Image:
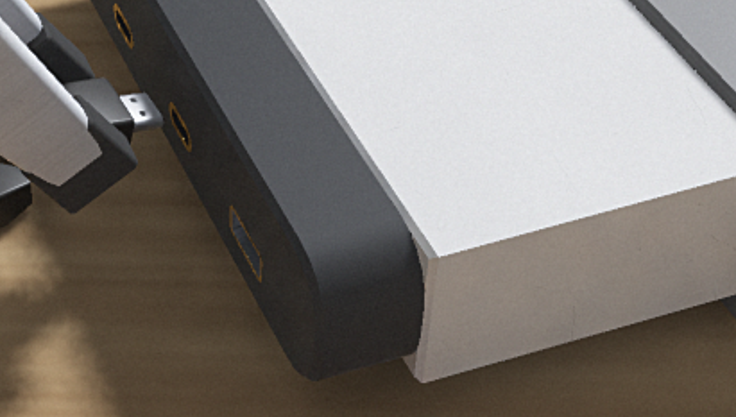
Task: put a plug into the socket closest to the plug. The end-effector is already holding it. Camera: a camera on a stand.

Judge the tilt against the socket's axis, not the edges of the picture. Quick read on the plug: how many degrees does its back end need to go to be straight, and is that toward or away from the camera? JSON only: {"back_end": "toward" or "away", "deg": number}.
{"back_end": "away", "deg": 13}
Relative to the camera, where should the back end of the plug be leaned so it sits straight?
Away from the camera
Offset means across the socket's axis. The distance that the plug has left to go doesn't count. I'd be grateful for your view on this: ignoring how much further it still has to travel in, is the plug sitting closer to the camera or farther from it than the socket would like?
closer
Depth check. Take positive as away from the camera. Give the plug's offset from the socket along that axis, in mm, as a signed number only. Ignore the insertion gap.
-4.2
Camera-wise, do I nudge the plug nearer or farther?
farther
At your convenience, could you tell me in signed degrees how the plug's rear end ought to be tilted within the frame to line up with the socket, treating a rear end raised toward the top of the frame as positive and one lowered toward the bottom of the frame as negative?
-5°
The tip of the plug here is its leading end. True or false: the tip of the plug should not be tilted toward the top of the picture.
False
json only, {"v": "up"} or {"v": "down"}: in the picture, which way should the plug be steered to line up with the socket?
{"v": "down"}
